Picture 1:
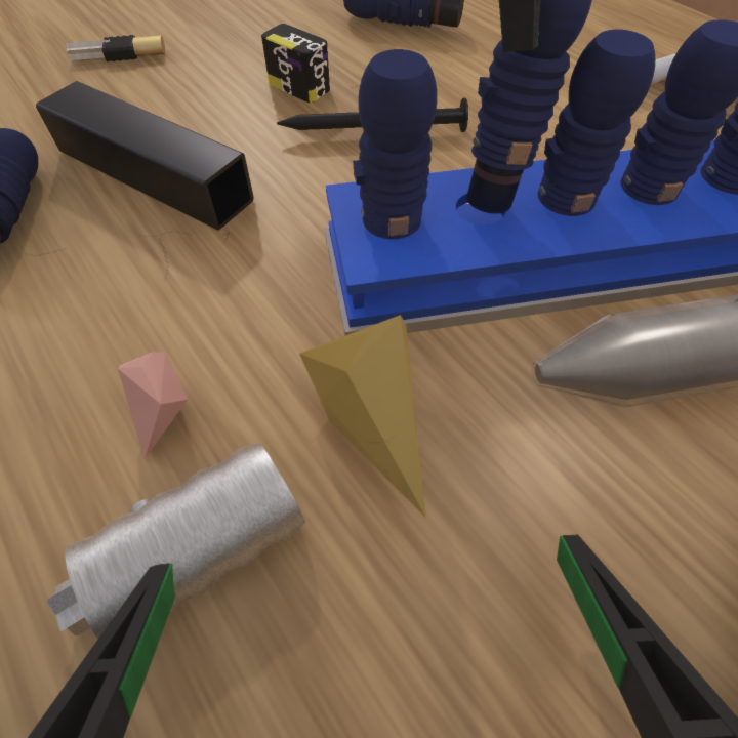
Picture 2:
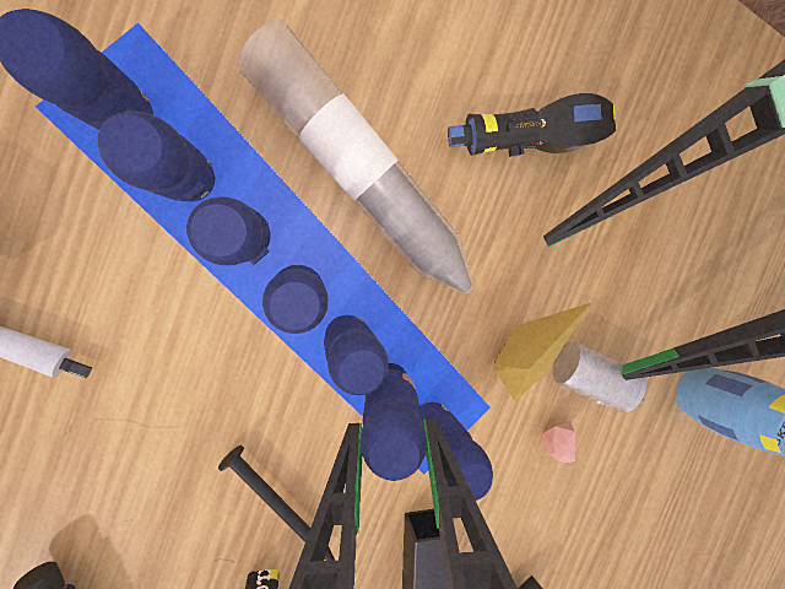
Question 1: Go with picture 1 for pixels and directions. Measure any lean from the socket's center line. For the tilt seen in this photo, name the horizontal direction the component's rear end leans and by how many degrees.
Right, 3°

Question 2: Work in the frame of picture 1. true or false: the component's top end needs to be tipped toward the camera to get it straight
true

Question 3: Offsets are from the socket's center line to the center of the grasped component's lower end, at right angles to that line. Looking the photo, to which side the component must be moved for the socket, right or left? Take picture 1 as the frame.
Left

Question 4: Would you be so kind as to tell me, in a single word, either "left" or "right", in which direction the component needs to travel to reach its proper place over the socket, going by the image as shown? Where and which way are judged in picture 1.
left
